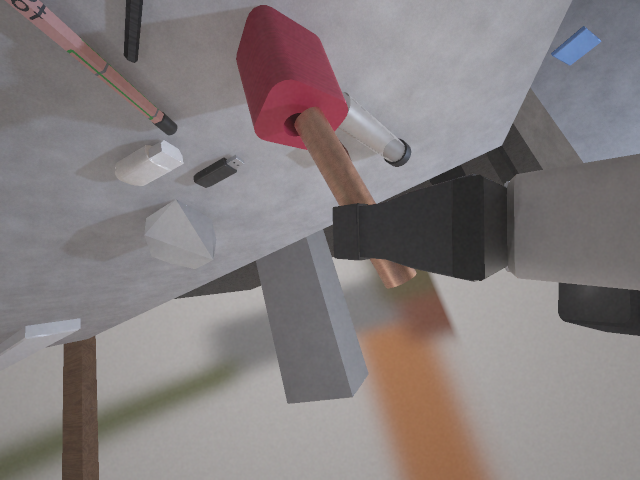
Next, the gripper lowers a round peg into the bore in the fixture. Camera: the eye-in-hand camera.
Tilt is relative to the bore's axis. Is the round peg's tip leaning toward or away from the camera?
It's leaning toward the camera.

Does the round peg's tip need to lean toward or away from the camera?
It needs to lean away from the camera.

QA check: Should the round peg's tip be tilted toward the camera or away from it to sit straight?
The tip should be tilted 12° away from the camera.

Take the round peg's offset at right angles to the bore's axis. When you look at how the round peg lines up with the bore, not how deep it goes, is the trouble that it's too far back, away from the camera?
No

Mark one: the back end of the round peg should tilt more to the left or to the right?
left

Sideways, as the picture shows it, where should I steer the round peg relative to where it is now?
Further left

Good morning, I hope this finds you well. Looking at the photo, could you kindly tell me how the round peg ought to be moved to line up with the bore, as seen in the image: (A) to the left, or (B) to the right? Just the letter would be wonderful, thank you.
A

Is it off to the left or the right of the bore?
right
